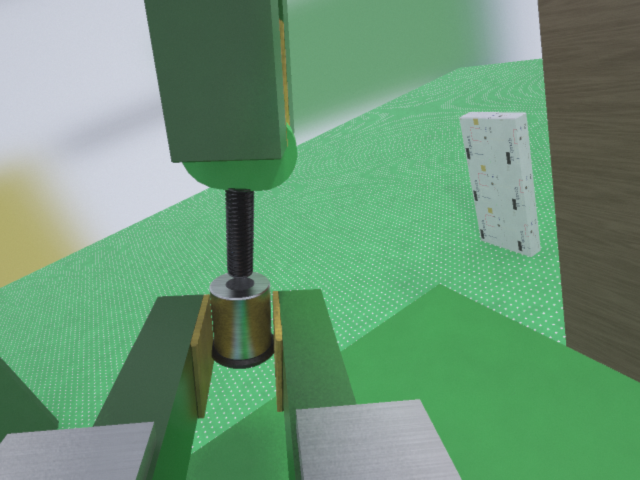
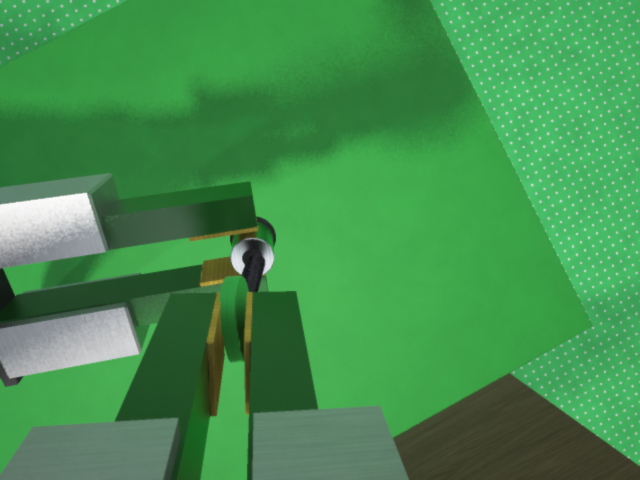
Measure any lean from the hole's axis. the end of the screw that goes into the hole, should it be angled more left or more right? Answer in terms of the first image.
right
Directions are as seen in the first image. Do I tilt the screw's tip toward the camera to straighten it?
Yes.
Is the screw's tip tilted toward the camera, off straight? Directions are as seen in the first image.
No.
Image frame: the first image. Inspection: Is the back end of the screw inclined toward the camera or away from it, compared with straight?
The back end is inclined 9° toward the camera.
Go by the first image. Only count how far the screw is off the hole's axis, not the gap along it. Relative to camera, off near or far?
Far
